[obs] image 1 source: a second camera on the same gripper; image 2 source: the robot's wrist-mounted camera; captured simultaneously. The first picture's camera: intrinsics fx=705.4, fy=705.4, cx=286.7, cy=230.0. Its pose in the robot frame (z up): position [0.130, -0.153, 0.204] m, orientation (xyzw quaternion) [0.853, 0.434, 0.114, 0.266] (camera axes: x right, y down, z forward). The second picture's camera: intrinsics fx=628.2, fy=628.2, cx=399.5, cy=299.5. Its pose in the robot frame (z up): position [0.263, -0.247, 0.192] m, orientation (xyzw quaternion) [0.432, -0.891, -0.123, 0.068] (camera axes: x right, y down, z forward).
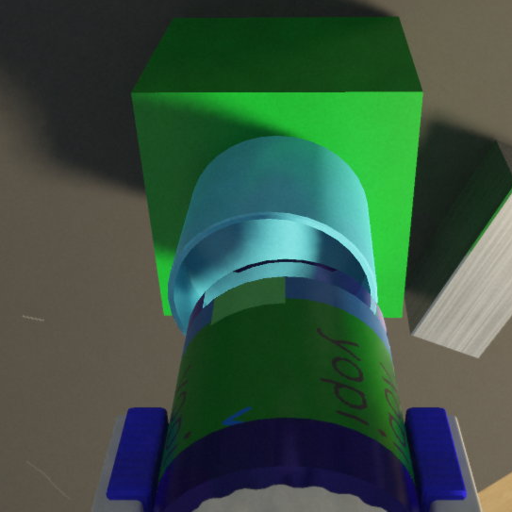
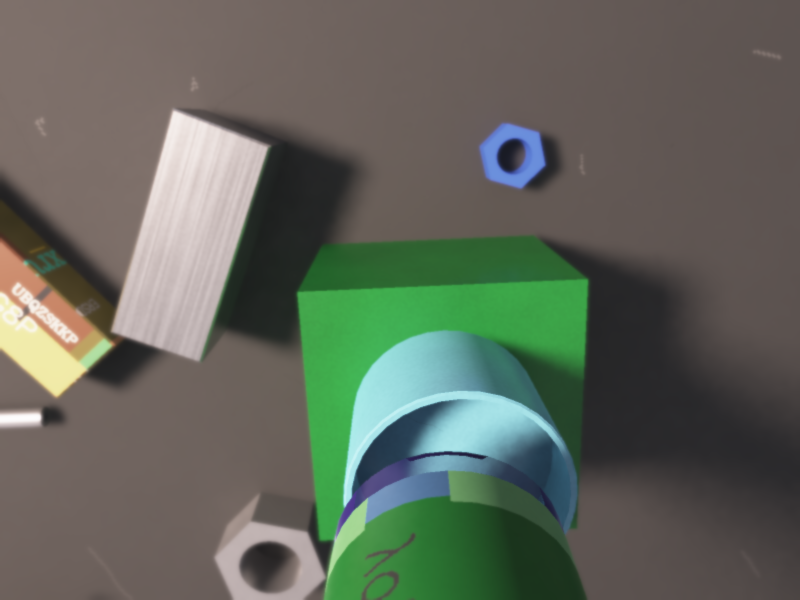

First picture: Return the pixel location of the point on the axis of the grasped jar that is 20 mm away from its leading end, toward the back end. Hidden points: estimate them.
[286, 410]
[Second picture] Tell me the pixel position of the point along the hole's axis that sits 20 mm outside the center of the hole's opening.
[475, 574]
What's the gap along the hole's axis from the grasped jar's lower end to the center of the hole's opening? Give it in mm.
11.1 mm
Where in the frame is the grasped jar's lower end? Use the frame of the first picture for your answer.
[286, 334]
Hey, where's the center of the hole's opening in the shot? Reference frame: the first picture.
[272, 301]
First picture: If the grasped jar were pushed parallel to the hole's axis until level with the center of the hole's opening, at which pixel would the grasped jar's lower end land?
[288, 298]
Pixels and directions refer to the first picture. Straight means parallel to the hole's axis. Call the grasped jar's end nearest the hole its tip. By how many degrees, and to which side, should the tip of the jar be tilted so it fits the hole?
2° to the right
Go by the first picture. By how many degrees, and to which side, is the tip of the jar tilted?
2° to the left
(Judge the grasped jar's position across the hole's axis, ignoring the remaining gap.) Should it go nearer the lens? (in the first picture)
No
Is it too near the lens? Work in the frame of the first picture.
Yes
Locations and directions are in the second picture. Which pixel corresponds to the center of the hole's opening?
[461, 499]
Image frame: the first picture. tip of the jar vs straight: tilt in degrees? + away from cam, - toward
+2°
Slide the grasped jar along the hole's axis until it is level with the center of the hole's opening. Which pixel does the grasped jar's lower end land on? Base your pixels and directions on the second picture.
[442, 504]
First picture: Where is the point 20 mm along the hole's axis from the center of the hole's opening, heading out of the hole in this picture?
[266, 370]
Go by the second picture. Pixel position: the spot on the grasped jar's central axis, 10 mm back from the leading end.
[451, 586]
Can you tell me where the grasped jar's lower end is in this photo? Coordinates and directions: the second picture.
[448, 542]
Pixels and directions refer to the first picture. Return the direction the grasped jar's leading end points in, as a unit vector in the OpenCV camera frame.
[0.00, -0.52, 0.85]
